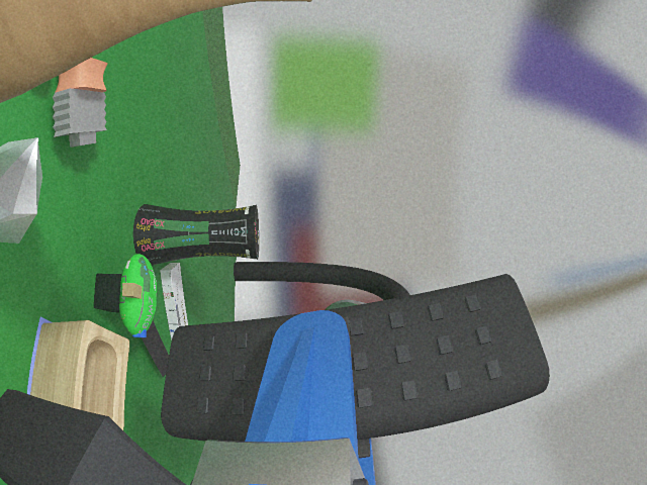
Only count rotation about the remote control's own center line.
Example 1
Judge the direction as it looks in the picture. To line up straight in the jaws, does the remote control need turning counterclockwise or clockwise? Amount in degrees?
26 deg clockwise
